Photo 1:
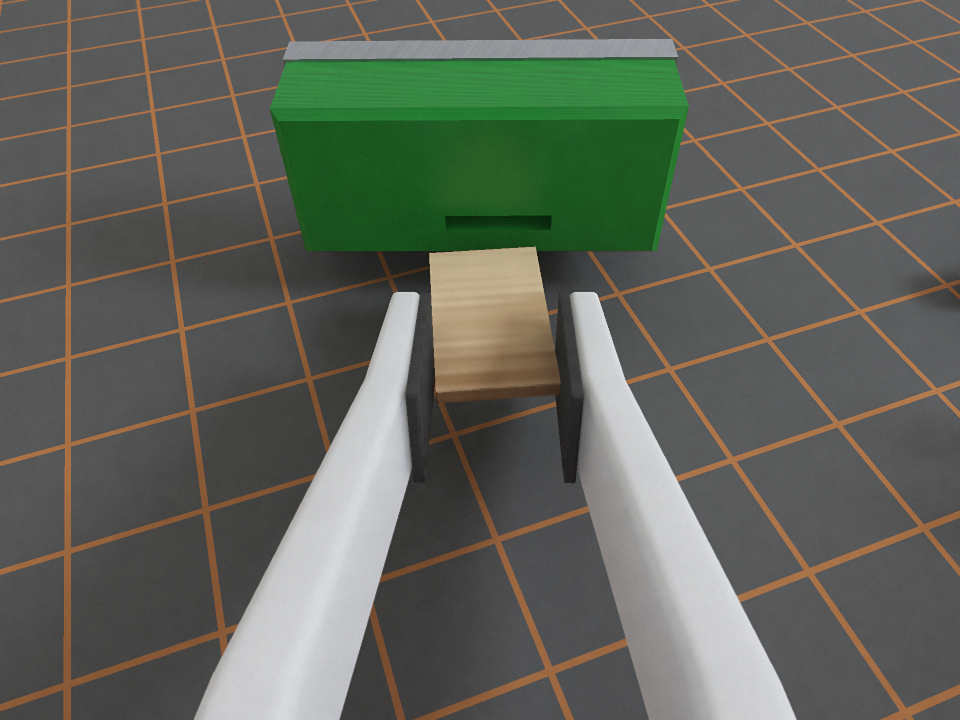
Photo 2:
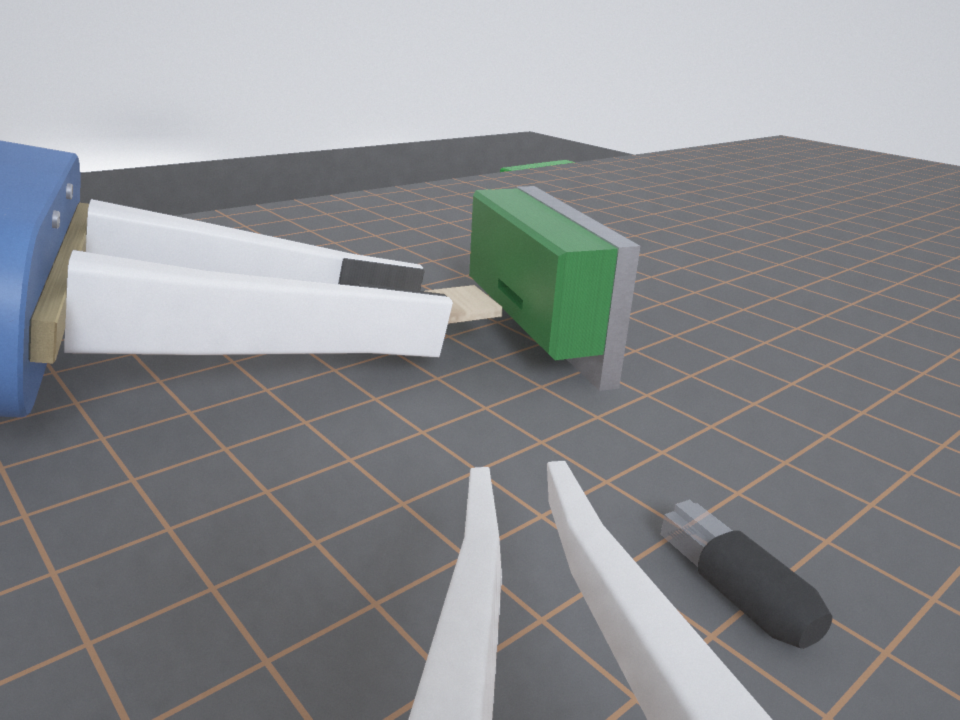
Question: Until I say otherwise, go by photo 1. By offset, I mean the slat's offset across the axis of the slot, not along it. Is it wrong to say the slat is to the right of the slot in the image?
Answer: Yes

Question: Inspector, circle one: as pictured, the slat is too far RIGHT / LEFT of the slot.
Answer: Left

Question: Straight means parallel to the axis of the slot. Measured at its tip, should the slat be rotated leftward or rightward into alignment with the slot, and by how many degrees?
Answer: Rightward, 5.2°

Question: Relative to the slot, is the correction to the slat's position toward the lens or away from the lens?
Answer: Toward the lens
